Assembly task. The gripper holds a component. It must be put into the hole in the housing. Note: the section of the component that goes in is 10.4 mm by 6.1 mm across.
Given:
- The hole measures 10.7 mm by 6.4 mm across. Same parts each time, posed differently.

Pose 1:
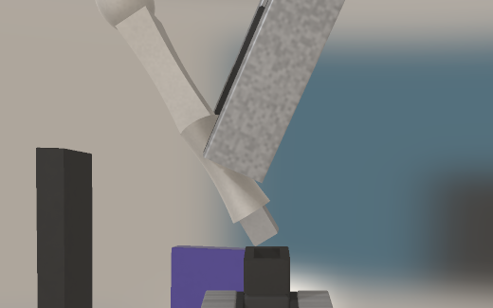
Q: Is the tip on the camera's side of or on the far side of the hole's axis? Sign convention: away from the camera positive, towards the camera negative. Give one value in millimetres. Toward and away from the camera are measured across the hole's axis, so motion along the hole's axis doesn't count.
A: -4

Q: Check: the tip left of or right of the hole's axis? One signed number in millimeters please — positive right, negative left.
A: 0

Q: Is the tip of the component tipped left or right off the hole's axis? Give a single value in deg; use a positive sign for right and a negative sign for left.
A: 30.9

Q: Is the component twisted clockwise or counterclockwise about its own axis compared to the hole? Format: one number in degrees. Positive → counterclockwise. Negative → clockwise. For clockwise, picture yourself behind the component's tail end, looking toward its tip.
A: -1.4
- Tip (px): (267, 237)
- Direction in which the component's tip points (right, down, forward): [0.51, 0.85, 0.11]

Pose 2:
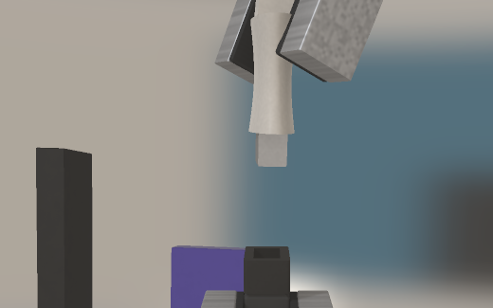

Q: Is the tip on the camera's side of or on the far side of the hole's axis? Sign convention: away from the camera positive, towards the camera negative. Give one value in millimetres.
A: -8

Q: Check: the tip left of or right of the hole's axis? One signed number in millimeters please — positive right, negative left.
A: 1

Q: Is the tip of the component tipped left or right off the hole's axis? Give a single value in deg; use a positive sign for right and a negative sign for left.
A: -1.4

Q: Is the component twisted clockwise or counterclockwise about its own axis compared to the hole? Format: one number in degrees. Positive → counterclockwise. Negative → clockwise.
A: 4.1
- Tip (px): (270, 164)
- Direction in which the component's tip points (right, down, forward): [-0.02, 0.97, 0.25]

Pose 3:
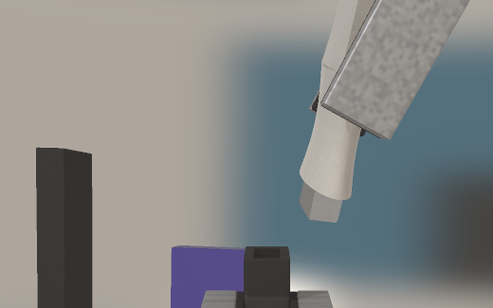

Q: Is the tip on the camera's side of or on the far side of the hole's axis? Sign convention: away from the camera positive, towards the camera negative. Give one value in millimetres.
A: -14

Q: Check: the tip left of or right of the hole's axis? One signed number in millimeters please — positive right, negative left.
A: 11

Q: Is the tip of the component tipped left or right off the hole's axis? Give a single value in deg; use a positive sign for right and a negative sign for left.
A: -10.6

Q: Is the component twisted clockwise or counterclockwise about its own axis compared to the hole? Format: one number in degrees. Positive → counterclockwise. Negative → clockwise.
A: 9.5
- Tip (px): (317, 213)
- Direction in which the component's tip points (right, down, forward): [-0.18, 0.90, 0.39]

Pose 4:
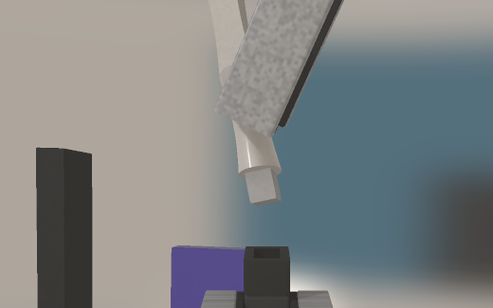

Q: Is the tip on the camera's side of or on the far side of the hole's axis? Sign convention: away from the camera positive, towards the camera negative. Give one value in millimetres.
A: 0

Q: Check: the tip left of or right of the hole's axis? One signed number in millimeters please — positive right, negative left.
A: 0

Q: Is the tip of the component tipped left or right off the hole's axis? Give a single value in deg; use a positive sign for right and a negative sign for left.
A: 11.2

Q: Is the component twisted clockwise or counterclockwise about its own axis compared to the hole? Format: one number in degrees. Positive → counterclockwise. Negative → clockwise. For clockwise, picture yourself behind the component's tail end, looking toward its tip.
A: -6.8
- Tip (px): (266, 202)
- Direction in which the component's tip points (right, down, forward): [0.19, 0.98, 0.01]

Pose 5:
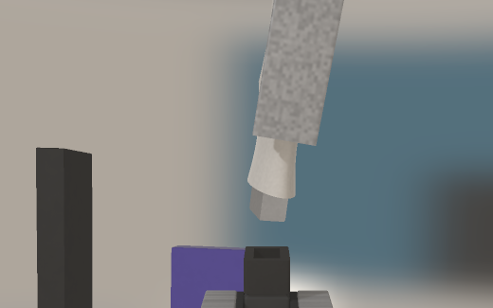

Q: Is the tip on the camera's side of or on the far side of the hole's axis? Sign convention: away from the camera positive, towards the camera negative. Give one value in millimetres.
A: 0

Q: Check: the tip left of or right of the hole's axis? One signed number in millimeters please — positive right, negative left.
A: 0

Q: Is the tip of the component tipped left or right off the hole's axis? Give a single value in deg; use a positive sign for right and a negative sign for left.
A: -7.3

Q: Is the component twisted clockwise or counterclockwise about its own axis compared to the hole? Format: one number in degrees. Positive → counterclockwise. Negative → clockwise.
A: 15.0
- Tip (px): (266, 215)
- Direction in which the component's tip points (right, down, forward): [-0.13, 0.94, 0.31]

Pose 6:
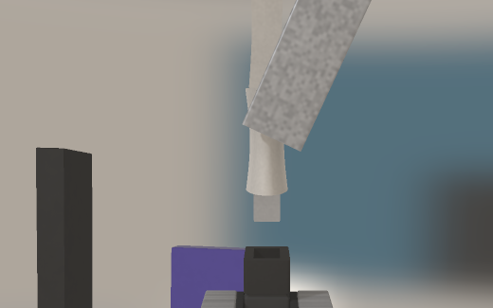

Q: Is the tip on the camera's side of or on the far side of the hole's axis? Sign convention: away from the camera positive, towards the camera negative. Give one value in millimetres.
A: 0

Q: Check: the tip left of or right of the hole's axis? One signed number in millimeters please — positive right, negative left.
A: 0

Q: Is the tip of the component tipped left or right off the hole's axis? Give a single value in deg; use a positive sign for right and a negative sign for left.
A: 0.0

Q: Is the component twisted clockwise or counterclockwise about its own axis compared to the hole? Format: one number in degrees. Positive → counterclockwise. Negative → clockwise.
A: 0.0
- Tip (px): (266, 218)
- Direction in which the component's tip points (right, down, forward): [0.00, 0.97, 0.25]

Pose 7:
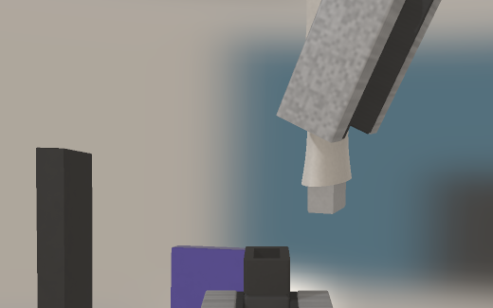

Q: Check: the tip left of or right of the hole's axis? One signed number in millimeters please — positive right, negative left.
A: 14

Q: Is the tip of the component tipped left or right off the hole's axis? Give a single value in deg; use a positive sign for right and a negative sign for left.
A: 0.5

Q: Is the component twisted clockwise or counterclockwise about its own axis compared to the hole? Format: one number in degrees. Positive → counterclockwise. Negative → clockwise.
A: -22.4
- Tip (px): (326, 209)
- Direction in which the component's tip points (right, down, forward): [0.01, 0.97, 0.26]

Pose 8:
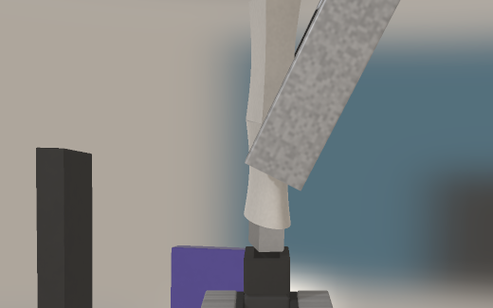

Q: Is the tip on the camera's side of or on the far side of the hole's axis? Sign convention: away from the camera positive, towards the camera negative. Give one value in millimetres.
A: 1

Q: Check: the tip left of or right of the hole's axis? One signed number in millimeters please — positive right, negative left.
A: 0

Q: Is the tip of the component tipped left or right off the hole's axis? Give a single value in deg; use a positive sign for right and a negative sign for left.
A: -1.9

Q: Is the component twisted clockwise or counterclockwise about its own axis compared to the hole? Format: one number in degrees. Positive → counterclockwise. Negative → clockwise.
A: 14.9
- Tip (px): (265, 246)
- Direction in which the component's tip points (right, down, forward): [-0.03, 0.96, 0.28]
